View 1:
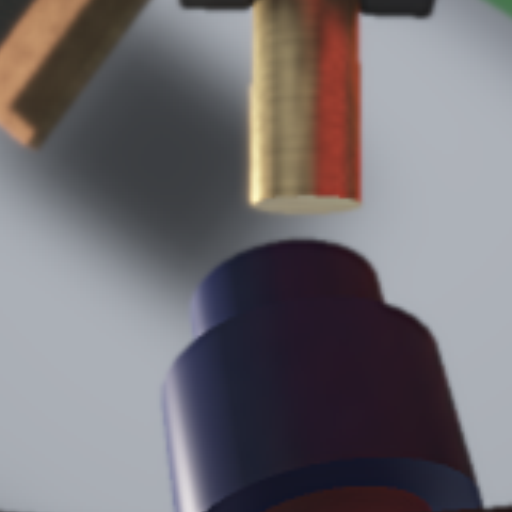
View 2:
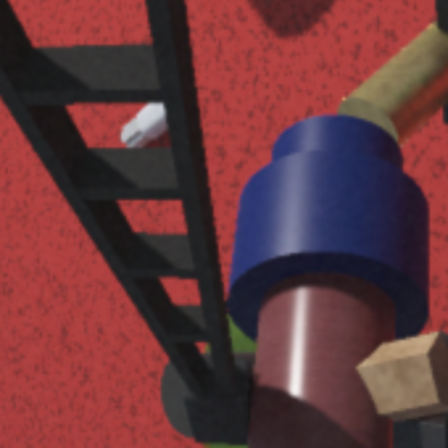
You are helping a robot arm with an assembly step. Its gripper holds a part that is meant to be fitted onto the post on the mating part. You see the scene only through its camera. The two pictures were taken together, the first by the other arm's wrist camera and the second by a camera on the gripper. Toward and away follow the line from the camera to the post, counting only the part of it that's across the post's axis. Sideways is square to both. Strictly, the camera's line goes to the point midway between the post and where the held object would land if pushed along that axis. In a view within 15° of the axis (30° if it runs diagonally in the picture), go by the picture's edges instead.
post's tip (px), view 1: (306, 205)
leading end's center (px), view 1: (285, 300)
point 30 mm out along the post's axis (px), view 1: (306, 465)
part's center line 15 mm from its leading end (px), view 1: (307, 410)
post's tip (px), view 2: (367, 128)
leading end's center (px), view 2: (337, 158)
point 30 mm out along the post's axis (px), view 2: (257, 232)
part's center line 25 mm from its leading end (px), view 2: (329, 280)
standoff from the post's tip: 11.3 mm
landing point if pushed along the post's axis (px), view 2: (376, 121)
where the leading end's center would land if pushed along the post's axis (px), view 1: (285, 202)
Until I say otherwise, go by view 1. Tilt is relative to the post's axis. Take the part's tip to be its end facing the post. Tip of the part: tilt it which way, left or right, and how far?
9° to the right
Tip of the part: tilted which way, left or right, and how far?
9° to the left
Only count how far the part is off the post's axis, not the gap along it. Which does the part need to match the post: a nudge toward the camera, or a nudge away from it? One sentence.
It needs a nudge away from the camera.
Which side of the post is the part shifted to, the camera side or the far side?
The camera side, 2.3 mm.
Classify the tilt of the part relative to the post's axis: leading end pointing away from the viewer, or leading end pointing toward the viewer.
away
